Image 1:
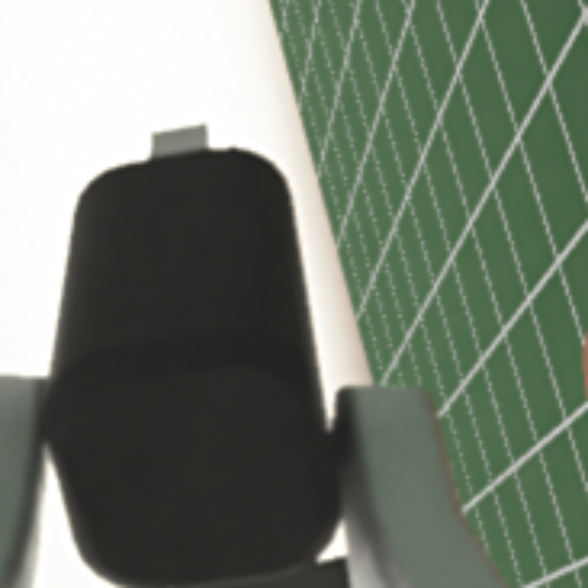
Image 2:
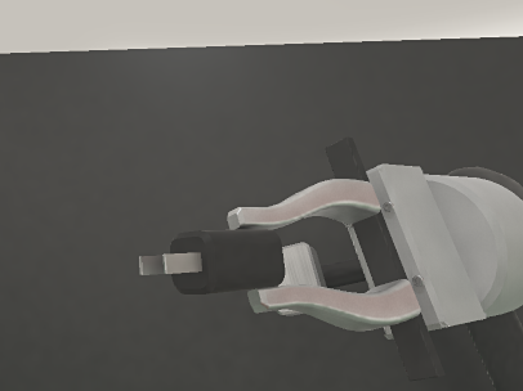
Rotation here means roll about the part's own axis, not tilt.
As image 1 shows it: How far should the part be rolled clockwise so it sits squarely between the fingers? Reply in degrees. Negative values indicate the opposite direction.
+13
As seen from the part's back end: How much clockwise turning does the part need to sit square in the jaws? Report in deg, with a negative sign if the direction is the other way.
+13
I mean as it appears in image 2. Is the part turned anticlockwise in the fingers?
no
